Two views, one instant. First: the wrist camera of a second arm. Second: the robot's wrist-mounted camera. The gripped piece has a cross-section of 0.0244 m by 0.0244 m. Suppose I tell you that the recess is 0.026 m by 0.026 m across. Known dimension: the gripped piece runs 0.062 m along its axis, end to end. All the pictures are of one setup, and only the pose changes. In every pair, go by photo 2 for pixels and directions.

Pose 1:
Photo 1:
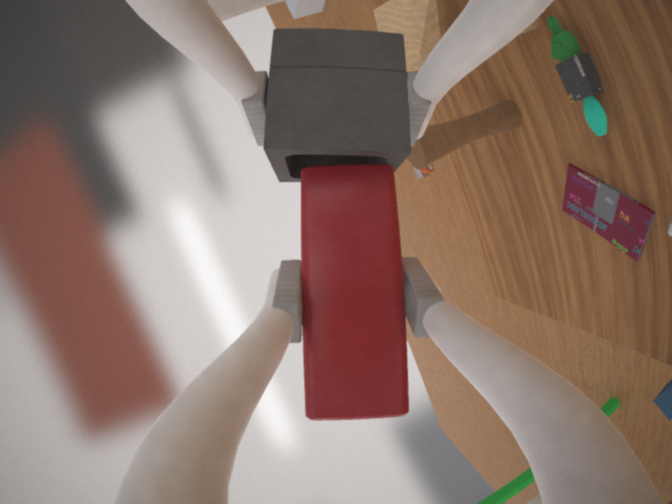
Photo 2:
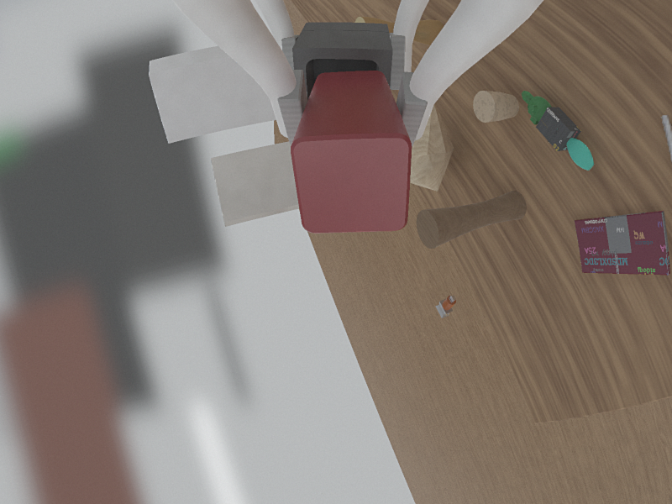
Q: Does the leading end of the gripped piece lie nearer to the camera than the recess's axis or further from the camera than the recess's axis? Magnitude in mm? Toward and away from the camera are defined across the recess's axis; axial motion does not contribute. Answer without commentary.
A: Further, 3.0 mm

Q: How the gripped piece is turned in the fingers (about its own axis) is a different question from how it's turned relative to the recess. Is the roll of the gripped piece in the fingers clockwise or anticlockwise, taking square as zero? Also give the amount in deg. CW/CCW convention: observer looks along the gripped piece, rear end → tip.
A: Anticlockwise, 4 degrees

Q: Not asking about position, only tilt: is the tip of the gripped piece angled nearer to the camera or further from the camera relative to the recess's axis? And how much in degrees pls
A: Further, 12 degrees

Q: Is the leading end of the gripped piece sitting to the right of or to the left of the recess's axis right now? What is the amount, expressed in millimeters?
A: Right, 3.9 mm
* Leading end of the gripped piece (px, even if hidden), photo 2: (352, 102)
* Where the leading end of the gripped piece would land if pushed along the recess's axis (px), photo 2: (352, 98)
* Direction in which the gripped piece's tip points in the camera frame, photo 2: [0.04, -0.66, 0.75]

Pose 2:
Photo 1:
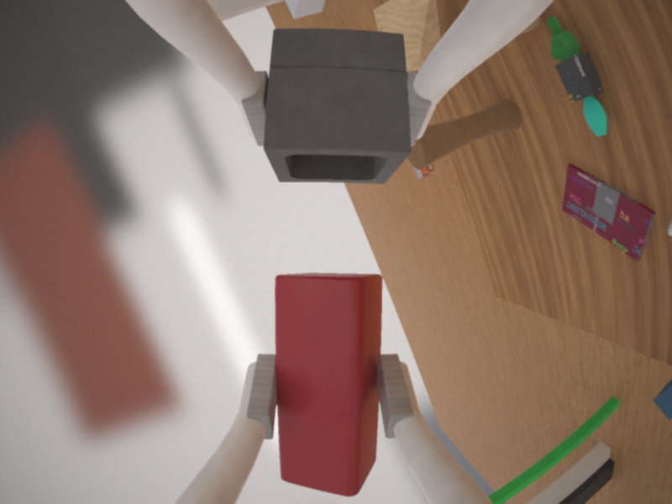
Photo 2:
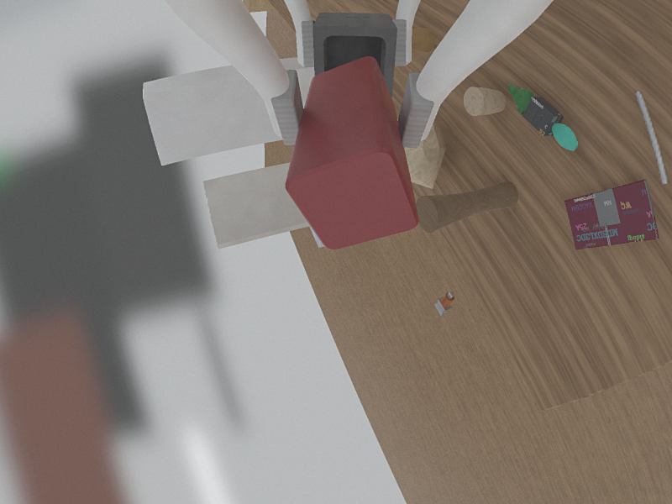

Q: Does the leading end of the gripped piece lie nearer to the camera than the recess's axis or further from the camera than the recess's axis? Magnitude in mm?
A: Further, 2.1 mm

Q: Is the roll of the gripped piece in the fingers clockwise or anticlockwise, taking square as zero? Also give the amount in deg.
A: Anticlockwise, 23 degrees

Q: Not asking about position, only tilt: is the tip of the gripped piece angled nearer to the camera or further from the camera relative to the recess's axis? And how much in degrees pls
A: 0 degrees

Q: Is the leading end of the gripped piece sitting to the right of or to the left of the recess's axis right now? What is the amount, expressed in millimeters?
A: Left, 0.5 mm
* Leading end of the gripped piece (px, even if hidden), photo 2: (353, 94)
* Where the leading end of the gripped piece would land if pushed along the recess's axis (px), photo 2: (353, 68)
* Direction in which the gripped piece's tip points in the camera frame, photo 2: [0.04, -0.75, 0.66]
